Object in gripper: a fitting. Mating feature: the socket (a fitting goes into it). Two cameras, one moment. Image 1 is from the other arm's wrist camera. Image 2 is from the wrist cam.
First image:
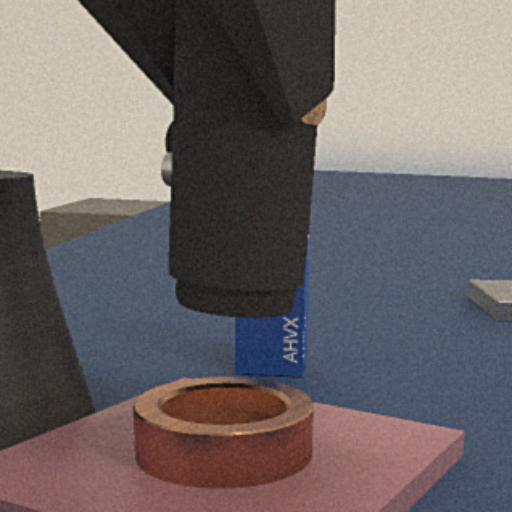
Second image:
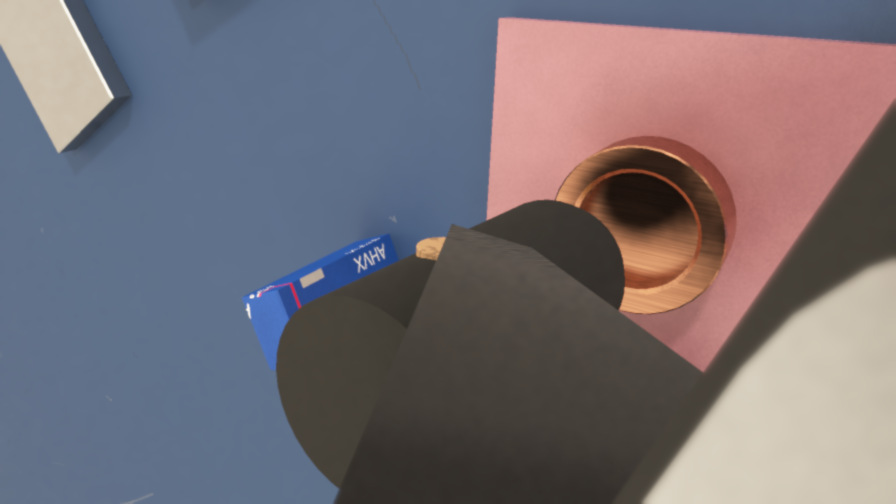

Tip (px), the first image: (235, 304)
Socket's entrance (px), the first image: (224, 402)
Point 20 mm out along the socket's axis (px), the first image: (224, 317)
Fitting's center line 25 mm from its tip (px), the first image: (241, 195)
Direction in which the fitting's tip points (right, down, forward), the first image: [-0.10, 0.95, 0.31]
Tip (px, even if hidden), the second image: (563, 264)
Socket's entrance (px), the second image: (632, 233)
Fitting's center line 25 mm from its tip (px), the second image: (510, 302)
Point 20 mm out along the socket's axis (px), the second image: (605, 261)
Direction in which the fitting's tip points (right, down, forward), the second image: [0.54, -0.26, 0.80]
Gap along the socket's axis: 21 mm
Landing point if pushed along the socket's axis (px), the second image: (596, 235)
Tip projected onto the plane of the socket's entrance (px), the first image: (236, 390)

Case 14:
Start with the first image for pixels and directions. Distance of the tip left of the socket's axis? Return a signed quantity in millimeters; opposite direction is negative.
-3

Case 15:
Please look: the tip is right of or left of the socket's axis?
Right

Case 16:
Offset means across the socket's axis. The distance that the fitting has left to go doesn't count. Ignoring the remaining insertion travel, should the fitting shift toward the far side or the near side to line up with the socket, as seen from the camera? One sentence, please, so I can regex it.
It should shift toward the near side.

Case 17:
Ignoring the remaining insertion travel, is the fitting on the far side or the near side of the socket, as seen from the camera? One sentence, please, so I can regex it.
It is on the far side.
